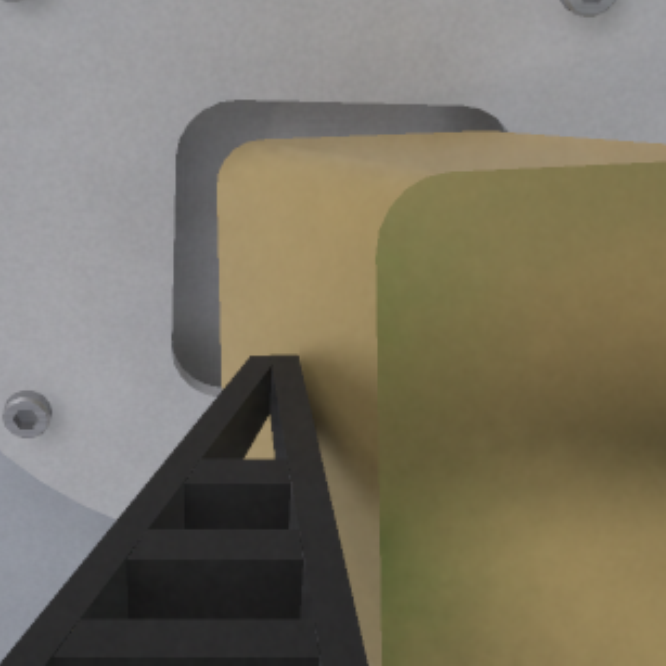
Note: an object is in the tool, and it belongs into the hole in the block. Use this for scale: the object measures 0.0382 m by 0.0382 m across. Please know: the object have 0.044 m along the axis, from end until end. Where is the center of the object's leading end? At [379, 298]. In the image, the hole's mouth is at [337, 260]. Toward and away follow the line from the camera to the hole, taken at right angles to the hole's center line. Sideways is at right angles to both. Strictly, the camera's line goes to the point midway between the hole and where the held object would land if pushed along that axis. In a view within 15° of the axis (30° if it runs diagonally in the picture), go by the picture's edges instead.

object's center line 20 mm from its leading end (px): [463, 344]
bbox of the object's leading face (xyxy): [215, 129, 528, 476]
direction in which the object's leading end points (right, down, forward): [-0.20, -0.05, 0.98]
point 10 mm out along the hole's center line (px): [349, 295]
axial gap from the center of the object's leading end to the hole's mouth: 15.0 mm
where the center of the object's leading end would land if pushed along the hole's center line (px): [356, 244]
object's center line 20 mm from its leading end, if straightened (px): [420, 398]
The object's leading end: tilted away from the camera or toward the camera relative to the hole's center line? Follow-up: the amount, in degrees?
10° away
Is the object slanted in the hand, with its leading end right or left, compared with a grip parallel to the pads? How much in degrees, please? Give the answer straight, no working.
12° left
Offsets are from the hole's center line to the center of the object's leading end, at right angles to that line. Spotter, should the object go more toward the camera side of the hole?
No
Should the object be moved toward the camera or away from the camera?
away from the camera
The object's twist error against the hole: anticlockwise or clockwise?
The twist error is anticlockwise.
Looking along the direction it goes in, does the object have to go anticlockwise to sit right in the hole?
No
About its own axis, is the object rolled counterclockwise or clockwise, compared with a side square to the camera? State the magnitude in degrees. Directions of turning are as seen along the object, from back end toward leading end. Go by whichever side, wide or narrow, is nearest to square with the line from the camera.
30° counterclockwise
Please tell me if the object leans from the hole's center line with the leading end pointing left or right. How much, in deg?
16° left
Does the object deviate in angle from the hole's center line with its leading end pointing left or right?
left
